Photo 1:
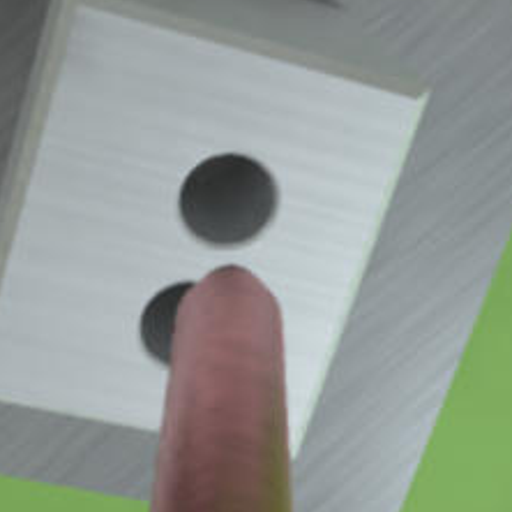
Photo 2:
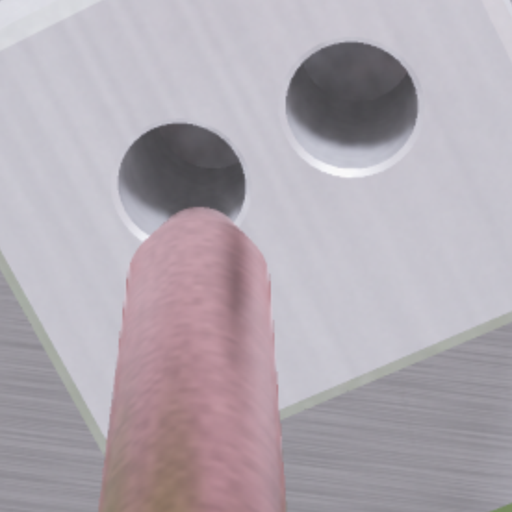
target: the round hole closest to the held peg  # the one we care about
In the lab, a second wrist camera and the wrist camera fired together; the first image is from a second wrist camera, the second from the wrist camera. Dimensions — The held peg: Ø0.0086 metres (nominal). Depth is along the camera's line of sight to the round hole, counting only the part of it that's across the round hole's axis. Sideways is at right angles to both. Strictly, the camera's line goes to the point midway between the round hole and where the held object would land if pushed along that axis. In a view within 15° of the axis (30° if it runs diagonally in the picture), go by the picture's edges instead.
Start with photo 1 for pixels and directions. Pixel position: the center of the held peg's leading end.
(230, 294)
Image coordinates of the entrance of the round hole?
(227, 201)
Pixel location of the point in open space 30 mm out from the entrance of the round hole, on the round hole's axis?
(281, 351)
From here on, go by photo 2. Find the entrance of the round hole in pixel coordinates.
(180, 186)
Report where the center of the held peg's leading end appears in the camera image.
(199, 246)
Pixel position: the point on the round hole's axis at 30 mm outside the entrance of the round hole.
(107, 357)
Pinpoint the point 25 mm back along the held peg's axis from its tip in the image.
(193, 478)
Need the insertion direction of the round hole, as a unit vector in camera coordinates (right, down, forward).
[0.11, -0.22, 0.97]
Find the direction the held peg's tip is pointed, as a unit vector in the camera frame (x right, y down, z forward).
[0.00, -0.32, 0.95]
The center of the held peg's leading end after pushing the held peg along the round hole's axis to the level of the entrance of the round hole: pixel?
(223, 177)
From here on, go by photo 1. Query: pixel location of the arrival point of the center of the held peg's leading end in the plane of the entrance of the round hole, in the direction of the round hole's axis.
(211, 228)
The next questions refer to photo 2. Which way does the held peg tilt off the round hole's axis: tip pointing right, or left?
Left
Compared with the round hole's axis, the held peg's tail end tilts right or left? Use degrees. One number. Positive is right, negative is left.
8
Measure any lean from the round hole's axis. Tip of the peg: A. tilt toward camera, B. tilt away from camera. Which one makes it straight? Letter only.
B
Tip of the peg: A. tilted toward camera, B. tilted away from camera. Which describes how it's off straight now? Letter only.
A
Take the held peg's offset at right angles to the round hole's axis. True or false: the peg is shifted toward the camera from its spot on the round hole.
True
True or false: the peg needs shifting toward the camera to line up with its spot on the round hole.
False
